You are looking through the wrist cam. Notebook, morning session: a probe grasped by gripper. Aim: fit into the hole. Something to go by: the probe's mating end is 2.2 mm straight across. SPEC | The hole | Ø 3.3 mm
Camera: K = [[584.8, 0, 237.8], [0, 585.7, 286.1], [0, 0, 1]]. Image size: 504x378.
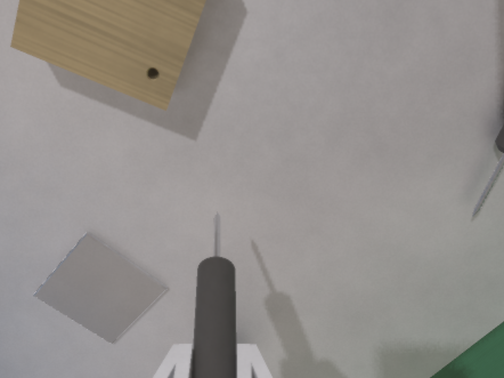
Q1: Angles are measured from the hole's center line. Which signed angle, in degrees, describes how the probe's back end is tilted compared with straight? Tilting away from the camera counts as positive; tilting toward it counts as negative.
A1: +9°
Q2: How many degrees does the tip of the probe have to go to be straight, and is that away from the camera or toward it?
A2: 9°, away from the camera
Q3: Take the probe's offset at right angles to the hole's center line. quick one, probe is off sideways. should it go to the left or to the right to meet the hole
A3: to the left
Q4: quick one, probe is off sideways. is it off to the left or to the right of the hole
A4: to the right
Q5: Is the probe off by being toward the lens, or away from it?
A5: Away from the lens, 35.2 mm.
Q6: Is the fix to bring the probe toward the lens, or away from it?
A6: Toward the lens, 35.2 mm.
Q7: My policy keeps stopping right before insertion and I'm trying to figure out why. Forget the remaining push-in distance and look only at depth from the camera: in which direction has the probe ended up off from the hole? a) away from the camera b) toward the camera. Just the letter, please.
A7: a
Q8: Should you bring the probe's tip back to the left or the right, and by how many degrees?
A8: The right, 3°
